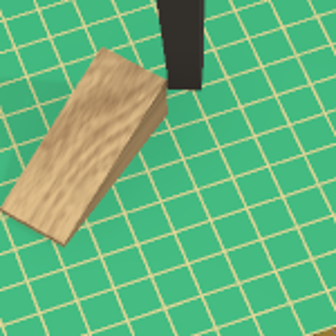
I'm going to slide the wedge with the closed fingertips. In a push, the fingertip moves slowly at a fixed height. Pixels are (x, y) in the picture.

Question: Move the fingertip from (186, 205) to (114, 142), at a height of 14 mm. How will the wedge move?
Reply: It slides along with almost no turn.
